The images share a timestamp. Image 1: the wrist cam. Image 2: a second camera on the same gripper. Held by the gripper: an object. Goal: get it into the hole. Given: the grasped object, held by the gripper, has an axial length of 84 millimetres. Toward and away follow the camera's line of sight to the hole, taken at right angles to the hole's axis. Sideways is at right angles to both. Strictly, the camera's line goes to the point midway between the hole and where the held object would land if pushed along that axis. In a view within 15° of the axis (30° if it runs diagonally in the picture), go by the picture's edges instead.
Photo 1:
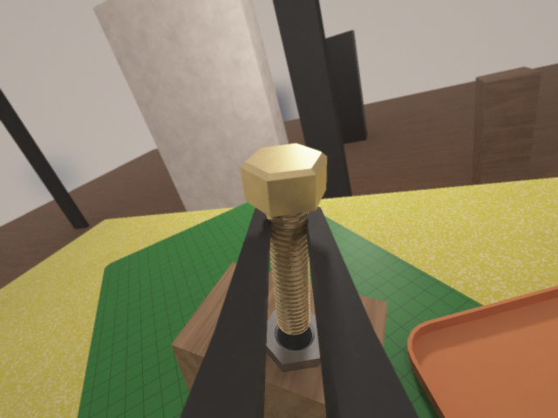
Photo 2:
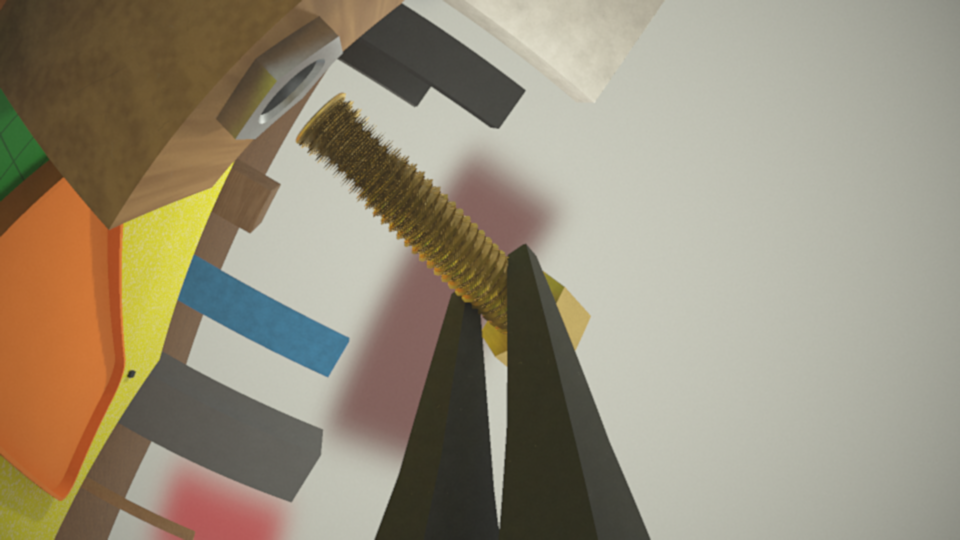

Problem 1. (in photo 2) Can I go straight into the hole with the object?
Yes. It's lined up and straight, so guide it straight in.

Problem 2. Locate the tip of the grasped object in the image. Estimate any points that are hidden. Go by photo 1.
(293, 321)

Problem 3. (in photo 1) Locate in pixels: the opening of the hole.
(294, 332)

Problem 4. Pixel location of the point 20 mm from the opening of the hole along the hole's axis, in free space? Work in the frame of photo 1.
(294, 305)

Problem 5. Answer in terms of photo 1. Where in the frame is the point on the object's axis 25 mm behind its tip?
(291, 284)

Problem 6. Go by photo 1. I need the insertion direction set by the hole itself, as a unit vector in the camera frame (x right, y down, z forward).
[0.03, 0.85, 0.53]

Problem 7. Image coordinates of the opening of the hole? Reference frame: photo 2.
(291, 91)

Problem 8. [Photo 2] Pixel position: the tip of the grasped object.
(318, 116)

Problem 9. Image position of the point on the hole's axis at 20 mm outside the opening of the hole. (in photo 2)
(351, 152)

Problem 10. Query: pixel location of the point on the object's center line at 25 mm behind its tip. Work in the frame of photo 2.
(396, 191)

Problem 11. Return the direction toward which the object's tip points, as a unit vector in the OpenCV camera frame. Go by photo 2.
[-0.66, -0.64, -0.38]

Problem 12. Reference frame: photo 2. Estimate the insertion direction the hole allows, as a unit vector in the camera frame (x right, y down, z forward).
[-0.64, -0.66, -0.40]

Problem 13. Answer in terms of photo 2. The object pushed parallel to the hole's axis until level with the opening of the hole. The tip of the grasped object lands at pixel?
(293, 89)

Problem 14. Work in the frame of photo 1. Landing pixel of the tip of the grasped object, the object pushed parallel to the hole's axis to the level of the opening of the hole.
(293, 332)
